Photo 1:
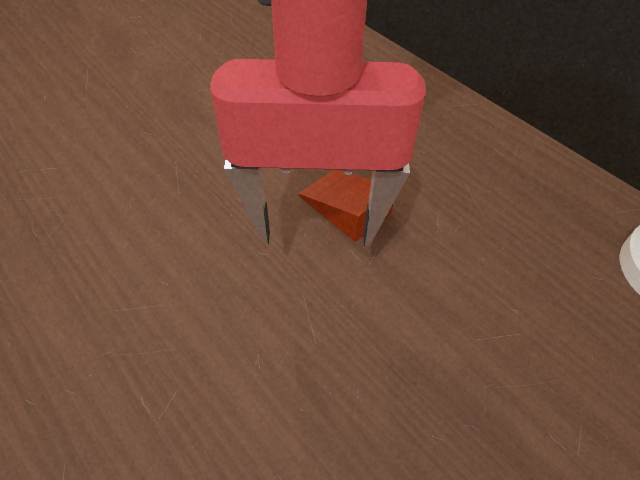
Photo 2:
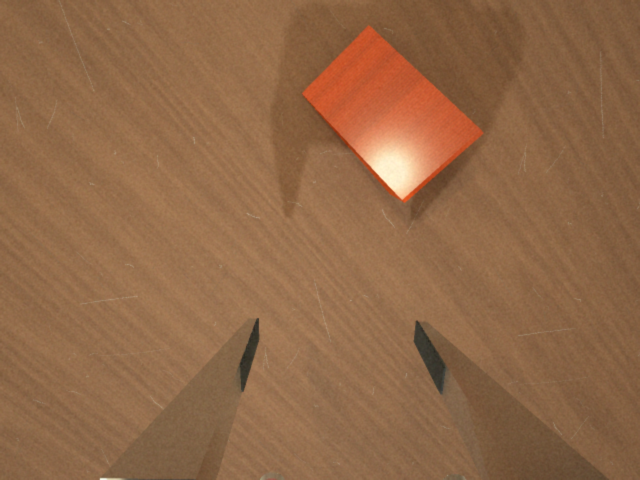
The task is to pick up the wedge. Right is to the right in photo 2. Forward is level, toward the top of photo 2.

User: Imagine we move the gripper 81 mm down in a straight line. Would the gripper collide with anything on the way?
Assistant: Yes.
